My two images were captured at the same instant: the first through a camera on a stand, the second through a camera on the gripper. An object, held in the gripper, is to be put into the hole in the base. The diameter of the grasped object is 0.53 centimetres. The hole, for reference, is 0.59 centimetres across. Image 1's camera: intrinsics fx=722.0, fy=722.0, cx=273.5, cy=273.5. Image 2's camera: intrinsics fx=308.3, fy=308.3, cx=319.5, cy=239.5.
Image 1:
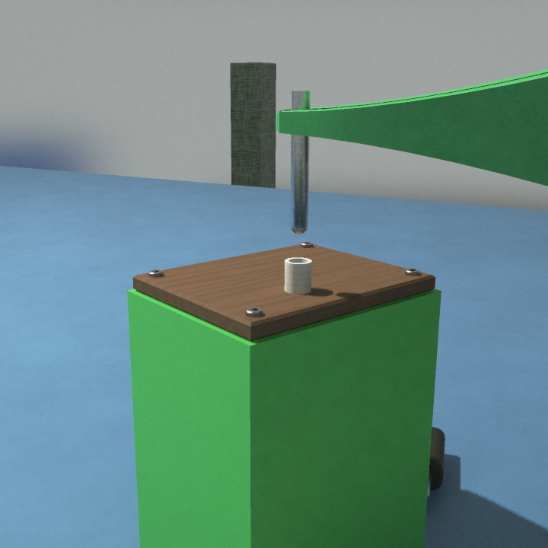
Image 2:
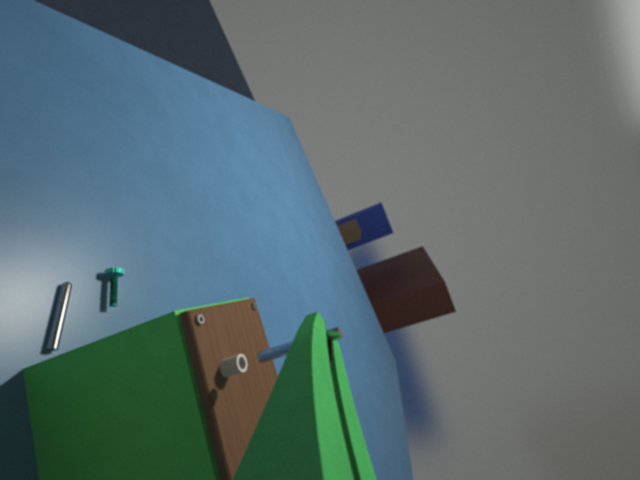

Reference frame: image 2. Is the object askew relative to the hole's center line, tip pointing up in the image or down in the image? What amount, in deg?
0°
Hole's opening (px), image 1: [298, 260]
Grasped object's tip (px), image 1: [298, 233]
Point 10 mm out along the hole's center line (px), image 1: [298, 228]
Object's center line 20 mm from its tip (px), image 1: [299, 167]
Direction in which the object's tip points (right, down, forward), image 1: [-0.01, 0.96, 0.26]
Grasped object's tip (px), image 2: [257, 358]
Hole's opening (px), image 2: [242, 362]
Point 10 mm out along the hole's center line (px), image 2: [260, 357]
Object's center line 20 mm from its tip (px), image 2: [295, 346]
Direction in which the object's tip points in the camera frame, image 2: [-0.90, 0.36, 0.23]
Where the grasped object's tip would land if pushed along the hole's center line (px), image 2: [242, 363]
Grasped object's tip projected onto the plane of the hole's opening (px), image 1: [298, 260]
